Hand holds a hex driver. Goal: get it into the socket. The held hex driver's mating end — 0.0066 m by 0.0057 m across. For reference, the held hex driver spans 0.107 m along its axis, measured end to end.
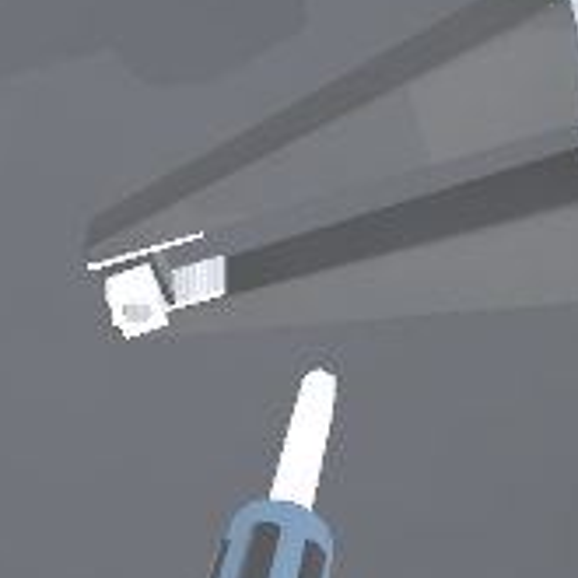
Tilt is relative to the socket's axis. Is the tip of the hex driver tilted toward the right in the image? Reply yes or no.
yes
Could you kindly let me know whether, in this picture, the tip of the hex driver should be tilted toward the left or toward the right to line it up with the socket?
The tip should be tilted toward the left.
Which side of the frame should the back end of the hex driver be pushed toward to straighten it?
Right
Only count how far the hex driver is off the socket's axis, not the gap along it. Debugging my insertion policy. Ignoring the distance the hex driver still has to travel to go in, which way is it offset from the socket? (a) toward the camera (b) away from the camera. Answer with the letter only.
b
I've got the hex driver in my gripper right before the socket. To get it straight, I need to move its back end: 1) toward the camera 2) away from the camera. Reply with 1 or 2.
2
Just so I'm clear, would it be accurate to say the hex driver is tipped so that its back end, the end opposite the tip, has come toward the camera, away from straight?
Yes
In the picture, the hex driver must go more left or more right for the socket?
More left
